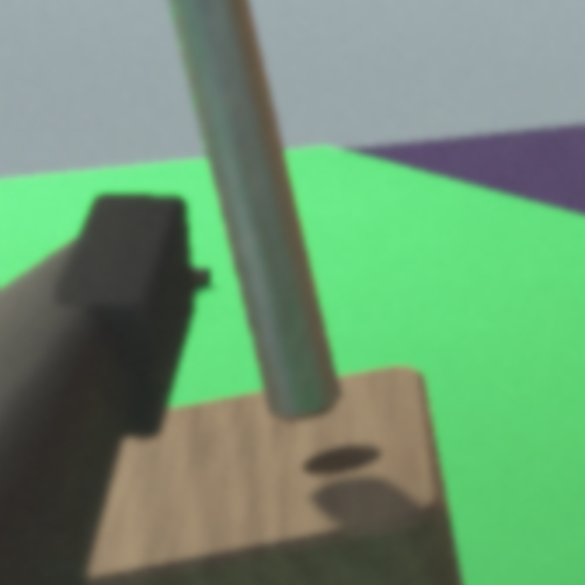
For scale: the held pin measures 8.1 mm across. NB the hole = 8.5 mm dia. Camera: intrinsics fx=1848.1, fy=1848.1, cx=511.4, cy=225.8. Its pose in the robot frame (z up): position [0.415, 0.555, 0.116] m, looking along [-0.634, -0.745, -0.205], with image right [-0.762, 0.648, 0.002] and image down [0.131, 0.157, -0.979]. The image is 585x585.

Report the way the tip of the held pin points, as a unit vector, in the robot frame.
[-0.15, 0.14, -0.98]
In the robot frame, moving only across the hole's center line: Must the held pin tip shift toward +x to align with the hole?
no
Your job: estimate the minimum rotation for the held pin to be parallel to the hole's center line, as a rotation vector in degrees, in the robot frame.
[-2, -1, 0]
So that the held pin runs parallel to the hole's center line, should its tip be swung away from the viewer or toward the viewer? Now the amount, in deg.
away, 2°
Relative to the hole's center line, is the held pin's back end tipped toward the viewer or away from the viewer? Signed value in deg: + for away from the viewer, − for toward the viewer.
2
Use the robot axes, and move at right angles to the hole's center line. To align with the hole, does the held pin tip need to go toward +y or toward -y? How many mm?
0 mm
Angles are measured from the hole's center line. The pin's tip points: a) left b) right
b
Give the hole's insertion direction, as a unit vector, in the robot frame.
[-0.14, 0.10, -0.99]
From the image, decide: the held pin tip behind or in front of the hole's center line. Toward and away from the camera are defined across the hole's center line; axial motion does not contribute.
in front
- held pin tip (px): (307, 412)
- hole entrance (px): (342, 459)
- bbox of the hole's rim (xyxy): [303, 444, 381, 474]
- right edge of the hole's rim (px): (381, 450)
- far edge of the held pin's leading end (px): (306, 405)
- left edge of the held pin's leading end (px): (280, 419)
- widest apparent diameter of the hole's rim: 79 px
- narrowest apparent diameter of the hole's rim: 25 px
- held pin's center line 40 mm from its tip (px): (218, 40)
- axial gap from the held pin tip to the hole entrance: 6 mm
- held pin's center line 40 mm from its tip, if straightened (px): (231, 38)
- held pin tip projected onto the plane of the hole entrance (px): (319, 470)
